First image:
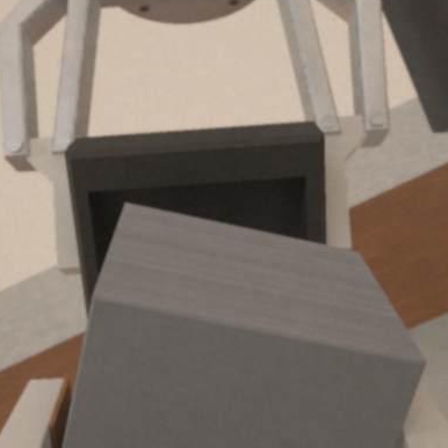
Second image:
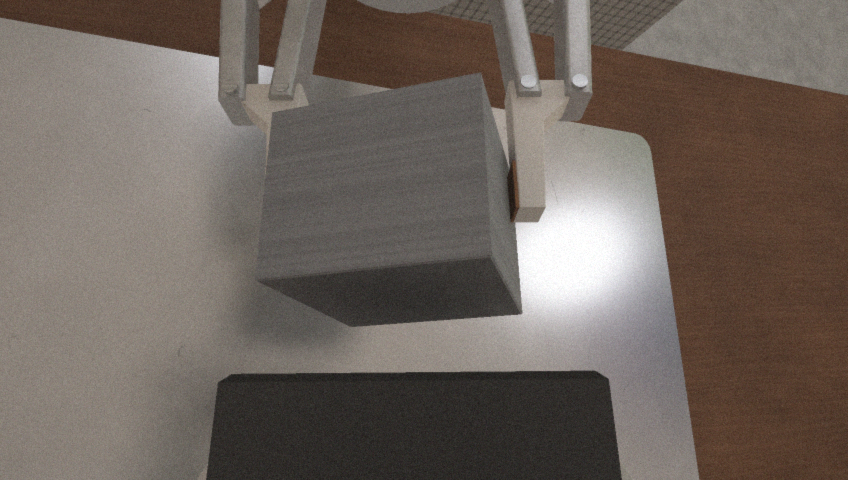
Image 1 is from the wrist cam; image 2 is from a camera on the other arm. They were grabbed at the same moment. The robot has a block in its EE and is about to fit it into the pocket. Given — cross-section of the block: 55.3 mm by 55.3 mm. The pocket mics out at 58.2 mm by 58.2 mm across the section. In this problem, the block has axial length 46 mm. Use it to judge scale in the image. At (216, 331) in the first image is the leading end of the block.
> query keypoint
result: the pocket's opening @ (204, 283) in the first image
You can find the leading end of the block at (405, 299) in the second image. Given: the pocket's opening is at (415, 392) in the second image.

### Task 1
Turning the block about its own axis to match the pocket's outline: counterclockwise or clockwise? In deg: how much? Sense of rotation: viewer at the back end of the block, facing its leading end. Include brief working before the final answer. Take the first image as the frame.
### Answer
Across its leading end, its midline runs from (103, 308) to (325, 352)
Matched to the pocket, that would run from (102, 339) to (330, 323)
So it's rolled about 17° clockwise
=> 17° counterclockwise
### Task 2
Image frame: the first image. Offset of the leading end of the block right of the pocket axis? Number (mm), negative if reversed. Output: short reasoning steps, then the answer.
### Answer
Leading end at (216, 331), pocket at (204, 283)
Gap along the axis ≈ 23.7 mm
Pushed straight in, it lands at (213, 287)
Its miss has a component of 9.3 px right
Scale that way ≈ 3.59 px/mm
Offset = 9.3 / 3.59 = 2.6 mm
=> 2.6
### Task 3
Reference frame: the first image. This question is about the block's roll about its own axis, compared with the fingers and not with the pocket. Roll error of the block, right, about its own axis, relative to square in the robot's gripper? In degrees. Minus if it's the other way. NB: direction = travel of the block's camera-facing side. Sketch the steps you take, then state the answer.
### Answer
Across its leading end, its midline runs from (103, 308) to (325, 352)
Square in the fingers, that would run from (102, 336) to (330, 325)
So it's rolled about 16° right
=> 16
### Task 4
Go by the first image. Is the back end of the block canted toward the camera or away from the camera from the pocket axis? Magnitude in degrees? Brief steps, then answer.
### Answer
If it were straight, the block would be seen about 30° from end-on
It's seen about 30° from end-on
Its back end leans 30 - 30 = 0°
=> 0°
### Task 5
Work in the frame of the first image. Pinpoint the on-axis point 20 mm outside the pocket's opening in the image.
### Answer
(205, 319)
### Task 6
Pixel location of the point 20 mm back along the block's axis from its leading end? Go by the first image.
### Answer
(218, 379)
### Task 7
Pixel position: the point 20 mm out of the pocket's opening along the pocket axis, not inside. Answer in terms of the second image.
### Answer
(415, 312)
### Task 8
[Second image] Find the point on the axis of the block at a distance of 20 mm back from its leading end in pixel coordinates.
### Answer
(405, 229)
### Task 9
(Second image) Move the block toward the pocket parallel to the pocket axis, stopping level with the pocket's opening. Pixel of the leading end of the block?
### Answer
(405, 392)
